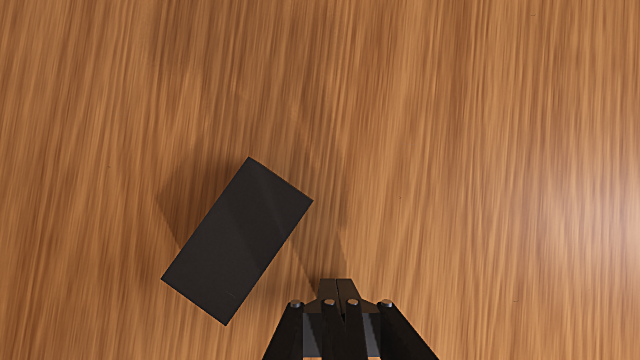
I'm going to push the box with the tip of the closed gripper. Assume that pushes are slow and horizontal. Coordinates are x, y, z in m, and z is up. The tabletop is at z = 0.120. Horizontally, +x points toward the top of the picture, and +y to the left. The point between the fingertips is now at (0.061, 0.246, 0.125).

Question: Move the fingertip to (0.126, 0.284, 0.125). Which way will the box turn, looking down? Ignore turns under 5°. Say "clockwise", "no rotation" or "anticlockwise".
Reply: anticlockwise
